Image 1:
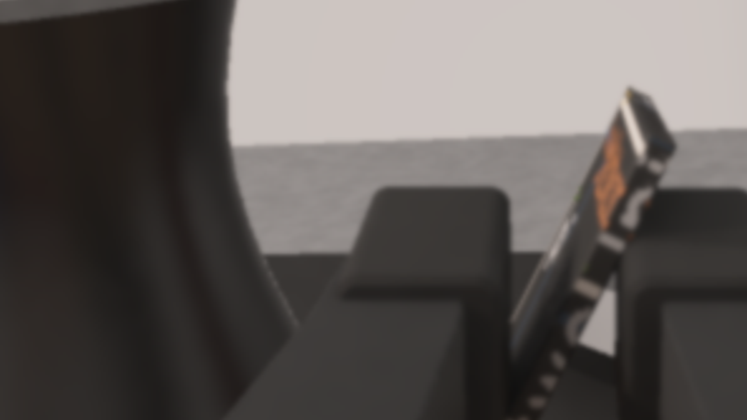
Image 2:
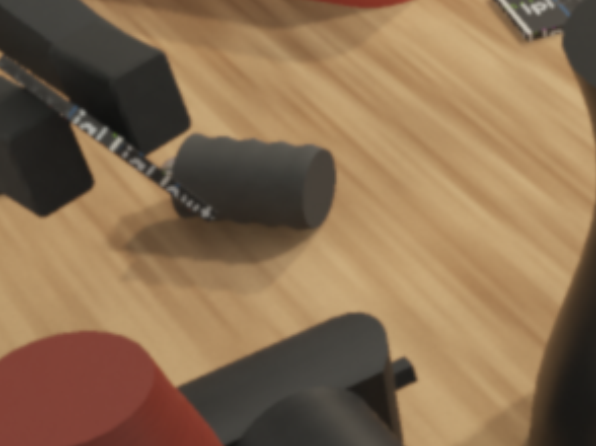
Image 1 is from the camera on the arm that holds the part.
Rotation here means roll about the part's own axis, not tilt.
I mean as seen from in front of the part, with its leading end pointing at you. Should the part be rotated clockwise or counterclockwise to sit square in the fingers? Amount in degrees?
clockwise, 26°
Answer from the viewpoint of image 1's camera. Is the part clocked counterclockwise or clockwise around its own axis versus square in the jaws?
clockwise
